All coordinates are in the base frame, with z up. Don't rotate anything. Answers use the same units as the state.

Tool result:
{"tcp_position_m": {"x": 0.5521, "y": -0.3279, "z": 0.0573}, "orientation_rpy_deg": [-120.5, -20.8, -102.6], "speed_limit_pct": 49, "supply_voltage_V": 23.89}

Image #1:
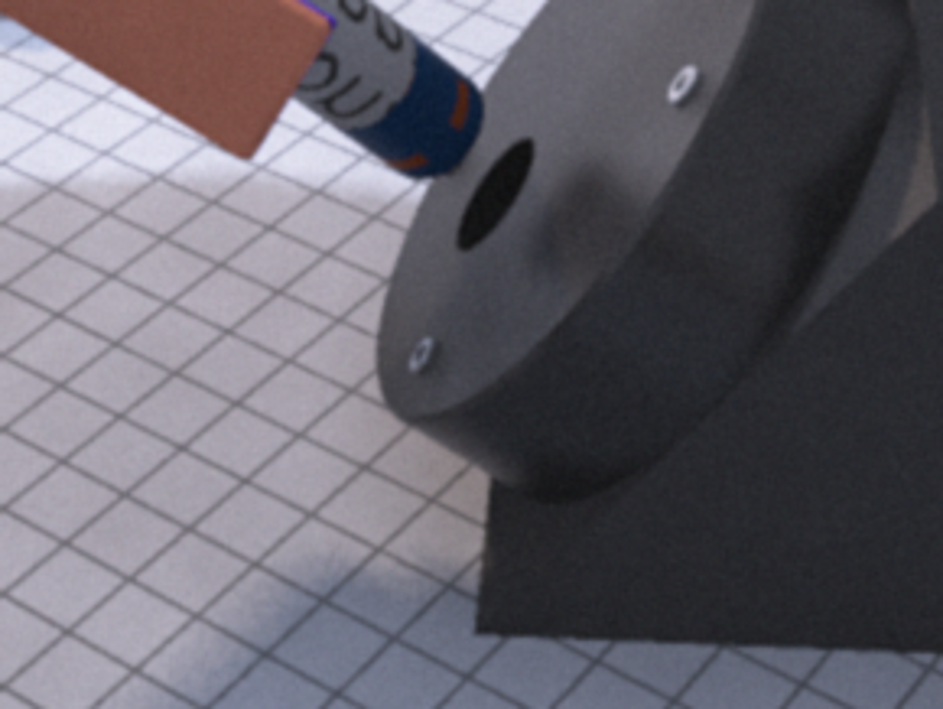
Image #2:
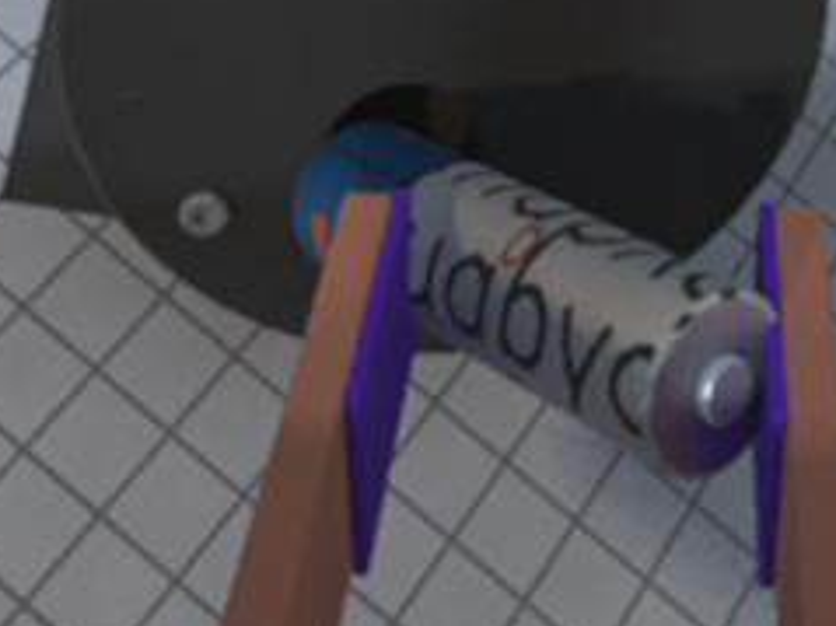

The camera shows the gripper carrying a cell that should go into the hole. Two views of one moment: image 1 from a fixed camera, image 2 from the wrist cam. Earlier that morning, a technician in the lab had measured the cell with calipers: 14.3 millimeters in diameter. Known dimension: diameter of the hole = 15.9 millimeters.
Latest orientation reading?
[-120.5, -20.8, -102.6]
